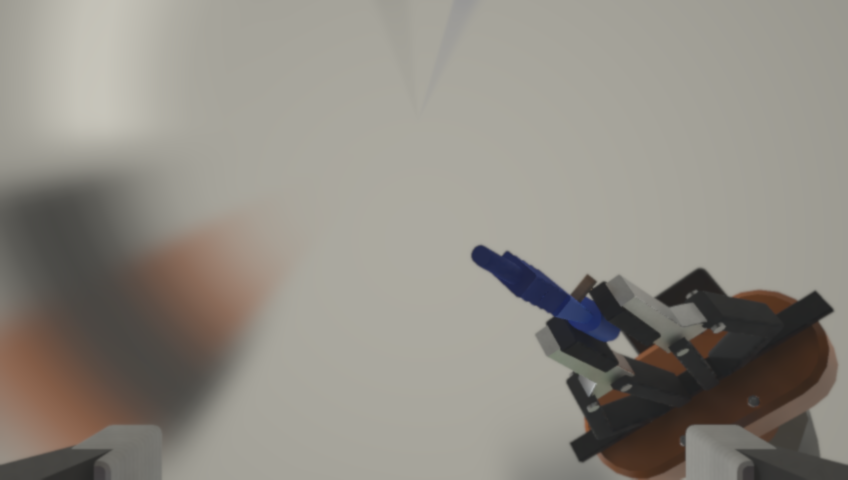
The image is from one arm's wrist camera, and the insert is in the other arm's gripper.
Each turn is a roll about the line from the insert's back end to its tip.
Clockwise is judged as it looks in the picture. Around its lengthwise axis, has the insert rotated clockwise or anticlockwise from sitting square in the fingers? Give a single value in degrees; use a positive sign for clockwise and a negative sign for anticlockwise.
-16.1
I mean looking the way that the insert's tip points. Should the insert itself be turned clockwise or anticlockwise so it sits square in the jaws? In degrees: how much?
anticlockwise, 16.1°
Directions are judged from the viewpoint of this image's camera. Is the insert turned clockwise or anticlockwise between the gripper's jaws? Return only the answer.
anticlockwise
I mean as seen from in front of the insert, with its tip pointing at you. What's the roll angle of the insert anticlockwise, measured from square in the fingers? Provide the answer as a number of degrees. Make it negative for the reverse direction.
16.1
